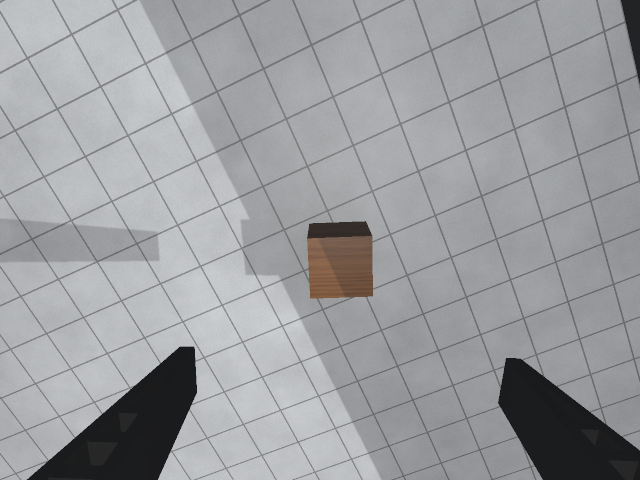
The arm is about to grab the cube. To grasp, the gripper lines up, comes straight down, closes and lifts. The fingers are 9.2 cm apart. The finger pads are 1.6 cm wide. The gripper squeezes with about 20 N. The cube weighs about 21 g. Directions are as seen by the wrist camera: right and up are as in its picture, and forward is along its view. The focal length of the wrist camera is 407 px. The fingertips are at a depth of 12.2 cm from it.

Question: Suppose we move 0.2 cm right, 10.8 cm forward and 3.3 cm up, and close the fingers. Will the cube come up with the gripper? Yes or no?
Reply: Yes

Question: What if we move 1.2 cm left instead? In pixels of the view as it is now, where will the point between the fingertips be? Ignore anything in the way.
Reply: (308, 375)

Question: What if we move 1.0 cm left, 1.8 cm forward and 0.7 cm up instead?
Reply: (316, 338)

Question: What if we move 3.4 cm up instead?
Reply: (348, 263)

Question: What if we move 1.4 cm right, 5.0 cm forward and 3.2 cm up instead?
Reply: (374, 260)

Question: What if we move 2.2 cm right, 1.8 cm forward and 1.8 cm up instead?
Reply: (409, 305)

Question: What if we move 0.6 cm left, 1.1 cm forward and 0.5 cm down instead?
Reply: (327, 379)

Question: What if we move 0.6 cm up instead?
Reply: (348, 356)
